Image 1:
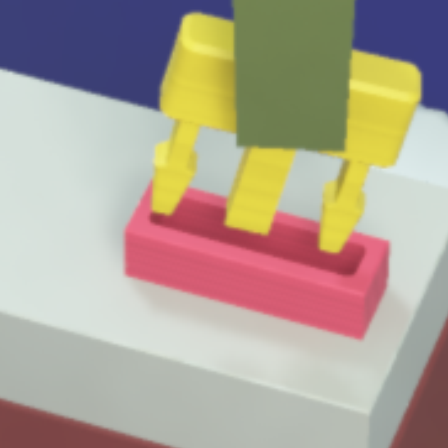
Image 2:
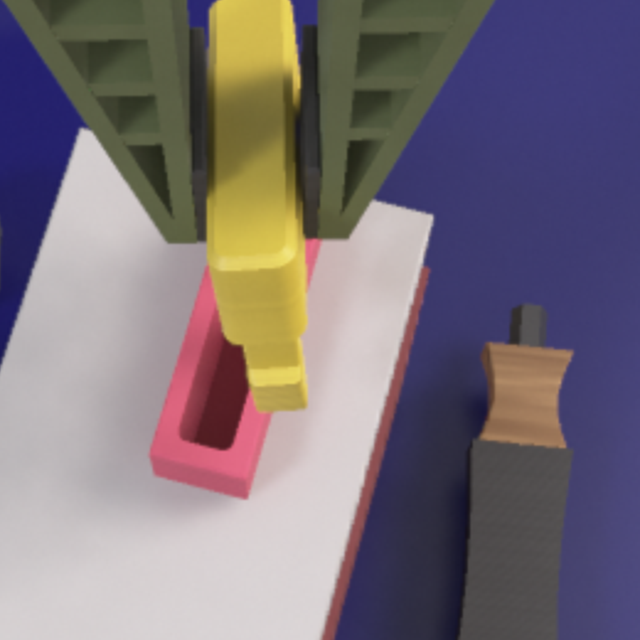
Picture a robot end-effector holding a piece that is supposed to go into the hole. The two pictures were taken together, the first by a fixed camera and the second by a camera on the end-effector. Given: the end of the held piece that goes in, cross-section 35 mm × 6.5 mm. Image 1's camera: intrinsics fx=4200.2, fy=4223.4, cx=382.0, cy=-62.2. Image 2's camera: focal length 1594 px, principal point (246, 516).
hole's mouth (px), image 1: (257, 234)
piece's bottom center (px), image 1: (246, 219)
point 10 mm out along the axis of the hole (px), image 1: (258, 191)
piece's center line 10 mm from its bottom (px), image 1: (262, 173)
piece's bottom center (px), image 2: (280, 306)
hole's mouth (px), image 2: (239, 321)
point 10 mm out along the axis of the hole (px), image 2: (238, 293)
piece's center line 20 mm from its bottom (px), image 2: (264, 208)
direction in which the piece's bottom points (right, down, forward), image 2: [0.11, 0.46, 0.88]
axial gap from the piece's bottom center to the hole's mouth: 0.89 cm
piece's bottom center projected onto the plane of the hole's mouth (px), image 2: (280, 331)
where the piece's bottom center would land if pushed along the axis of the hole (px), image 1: (245, 257)
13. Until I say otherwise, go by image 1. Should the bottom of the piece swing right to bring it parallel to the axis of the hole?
yes
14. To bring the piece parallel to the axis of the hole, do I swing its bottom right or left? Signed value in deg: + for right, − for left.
13.9
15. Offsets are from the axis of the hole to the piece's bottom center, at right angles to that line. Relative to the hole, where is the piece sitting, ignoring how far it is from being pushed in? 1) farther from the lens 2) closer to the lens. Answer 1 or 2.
2
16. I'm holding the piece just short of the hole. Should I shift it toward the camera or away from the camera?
I should shift it away from the camera.
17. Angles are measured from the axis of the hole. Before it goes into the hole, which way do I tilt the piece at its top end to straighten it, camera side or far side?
Camera side
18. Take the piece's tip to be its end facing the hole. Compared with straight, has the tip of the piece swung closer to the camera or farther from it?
closer
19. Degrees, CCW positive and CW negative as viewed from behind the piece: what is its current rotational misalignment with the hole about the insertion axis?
16.6°
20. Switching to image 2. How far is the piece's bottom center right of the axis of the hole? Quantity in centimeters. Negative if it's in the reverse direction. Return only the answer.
0.54
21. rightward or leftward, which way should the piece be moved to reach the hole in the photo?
leftward
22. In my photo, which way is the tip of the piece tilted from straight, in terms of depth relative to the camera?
Toward the camera
